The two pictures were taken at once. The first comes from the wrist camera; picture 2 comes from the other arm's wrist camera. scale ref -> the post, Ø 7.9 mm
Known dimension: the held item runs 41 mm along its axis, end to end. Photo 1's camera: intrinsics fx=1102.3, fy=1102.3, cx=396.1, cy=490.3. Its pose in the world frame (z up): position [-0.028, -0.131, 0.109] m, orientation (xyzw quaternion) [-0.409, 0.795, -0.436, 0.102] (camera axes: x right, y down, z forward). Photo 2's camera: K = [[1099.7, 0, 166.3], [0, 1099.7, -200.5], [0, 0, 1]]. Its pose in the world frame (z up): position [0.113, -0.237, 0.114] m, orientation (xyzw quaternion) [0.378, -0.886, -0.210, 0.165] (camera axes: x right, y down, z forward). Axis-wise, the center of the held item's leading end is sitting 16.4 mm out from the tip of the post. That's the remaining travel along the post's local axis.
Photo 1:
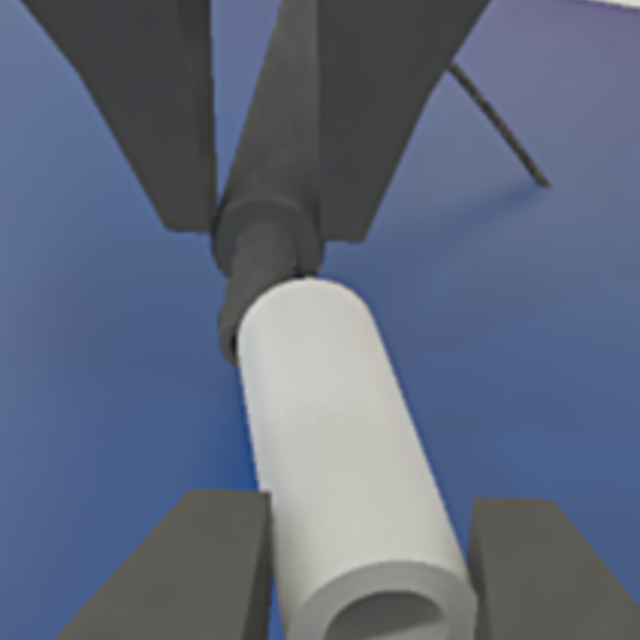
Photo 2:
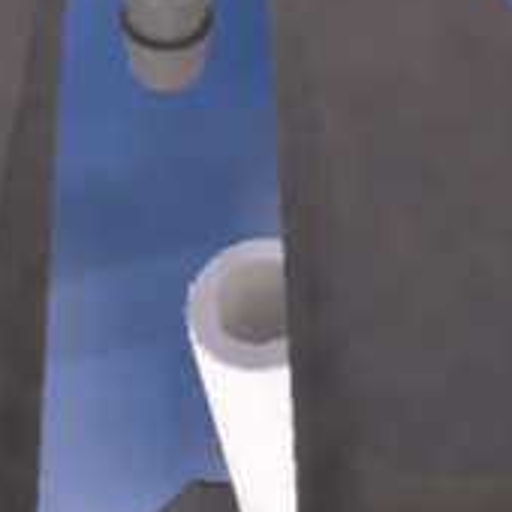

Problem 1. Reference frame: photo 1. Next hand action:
Tilt the held item's tail end 11° to the left and 6° away from the viewer, pivoting on its leading end. Shift the held item 6.1 mm to the left and 12.7 mm away from the viewer. Then push it straight on.
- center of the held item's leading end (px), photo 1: [307, 342]
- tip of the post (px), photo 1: [246, 346]
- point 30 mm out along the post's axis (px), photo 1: [208, 523]
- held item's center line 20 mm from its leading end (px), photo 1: [338, 459]
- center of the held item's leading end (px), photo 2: [260, 300]
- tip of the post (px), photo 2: [166, 63]
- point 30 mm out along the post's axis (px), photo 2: [166, 274]
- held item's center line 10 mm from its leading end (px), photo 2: [278, 372]
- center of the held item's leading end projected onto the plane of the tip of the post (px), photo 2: [270, 174]
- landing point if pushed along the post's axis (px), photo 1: [318, 258]

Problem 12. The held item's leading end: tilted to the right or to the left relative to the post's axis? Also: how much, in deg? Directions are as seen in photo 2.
left, 12°

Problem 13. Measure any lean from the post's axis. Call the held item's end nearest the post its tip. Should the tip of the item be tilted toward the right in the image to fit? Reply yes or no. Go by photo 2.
yes
